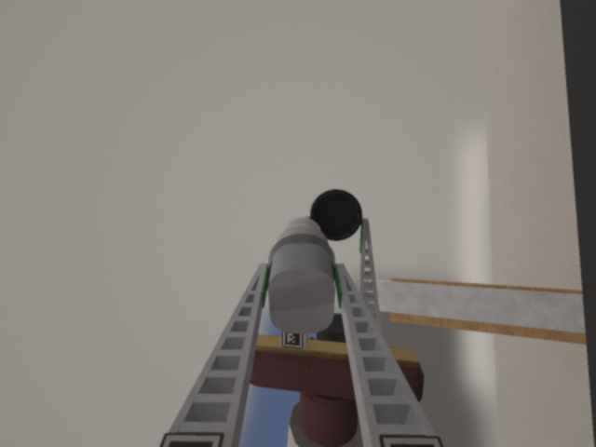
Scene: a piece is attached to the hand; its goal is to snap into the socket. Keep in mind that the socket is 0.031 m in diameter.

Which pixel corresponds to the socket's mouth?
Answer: (335, 216)
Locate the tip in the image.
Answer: (301, 234)
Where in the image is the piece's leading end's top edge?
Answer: (301, 217)
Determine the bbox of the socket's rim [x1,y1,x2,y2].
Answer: [313, 193, 358, 238]
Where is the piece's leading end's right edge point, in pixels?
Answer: (320, 234)
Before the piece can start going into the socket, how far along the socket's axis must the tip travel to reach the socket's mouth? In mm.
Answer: Unclear from nearly end-on: probably 0 to 13 mm. A look from the side would help.
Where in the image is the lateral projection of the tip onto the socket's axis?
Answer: (335, 217)
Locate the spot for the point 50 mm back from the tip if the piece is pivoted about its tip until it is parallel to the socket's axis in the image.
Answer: (288, 248)
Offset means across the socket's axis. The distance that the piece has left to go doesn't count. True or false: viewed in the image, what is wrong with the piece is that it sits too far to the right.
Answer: False
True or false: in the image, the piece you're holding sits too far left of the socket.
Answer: True
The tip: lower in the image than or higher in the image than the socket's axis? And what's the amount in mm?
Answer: lower, 12 mm
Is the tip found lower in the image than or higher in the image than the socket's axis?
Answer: lower
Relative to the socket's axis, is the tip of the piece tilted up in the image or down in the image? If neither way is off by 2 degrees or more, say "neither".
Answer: up
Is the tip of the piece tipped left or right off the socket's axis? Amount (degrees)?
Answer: left, 7 degrees
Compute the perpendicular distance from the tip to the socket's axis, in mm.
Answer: 26 mm
